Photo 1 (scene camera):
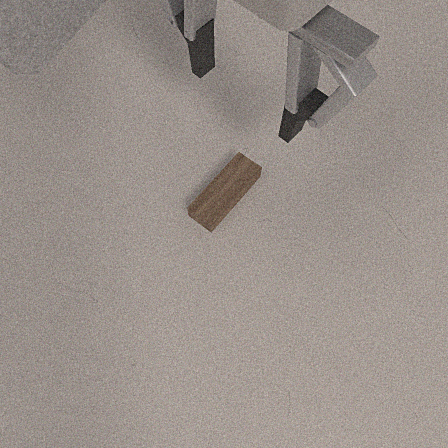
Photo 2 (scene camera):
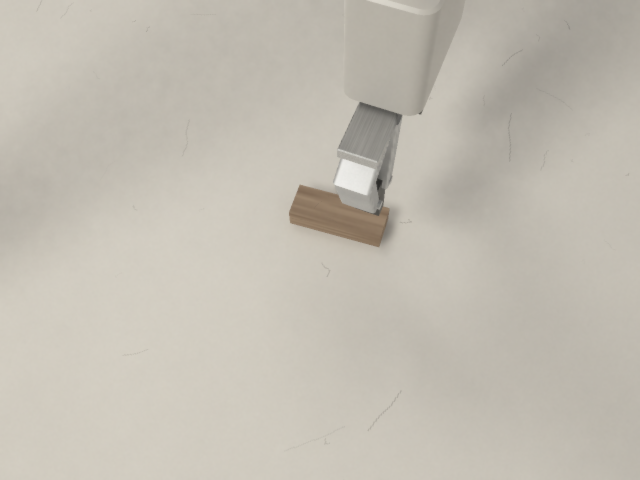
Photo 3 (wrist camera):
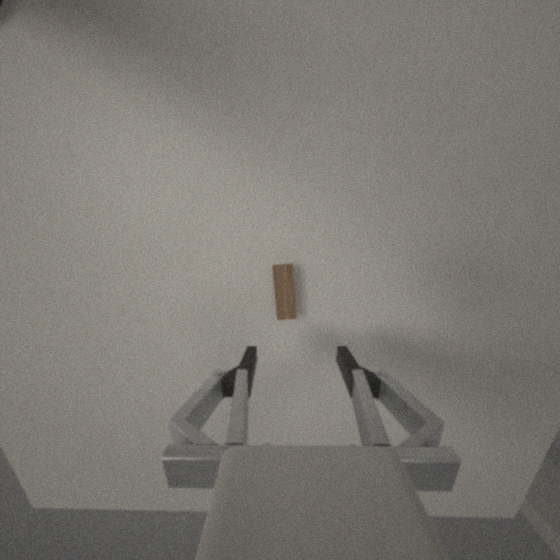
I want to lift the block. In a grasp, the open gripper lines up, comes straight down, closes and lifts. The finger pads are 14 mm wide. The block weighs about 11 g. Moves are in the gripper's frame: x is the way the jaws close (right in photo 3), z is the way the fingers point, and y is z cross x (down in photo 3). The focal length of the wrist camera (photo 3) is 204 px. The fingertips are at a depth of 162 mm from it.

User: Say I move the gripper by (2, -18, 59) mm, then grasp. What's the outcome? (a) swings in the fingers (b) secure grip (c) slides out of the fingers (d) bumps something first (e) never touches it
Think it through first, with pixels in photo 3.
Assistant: Open fingertips: (265, 303) and (325, 303)
Their height above the table: 18 mm
Way in: clear.
Between the pads: nothing. They close 4 mm short of it.
Answer: e

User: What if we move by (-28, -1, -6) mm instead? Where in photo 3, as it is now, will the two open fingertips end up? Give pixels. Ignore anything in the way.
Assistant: (220, 357) and (302, 357)

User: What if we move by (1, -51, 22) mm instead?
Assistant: (259, 284) and (335, 284)

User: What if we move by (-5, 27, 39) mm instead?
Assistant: (257, 352) and (319, 352)

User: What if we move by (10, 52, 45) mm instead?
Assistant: (273, 368) and (332, 368)

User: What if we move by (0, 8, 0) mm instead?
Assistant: (257, 361) and (335, 362)

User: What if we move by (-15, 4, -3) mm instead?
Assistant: (238, 359) and (317, 359)

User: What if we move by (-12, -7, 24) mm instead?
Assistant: (247, 329) and (317, 329)

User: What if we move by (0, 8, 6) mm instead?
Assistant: (258, 356) and (334, 357)
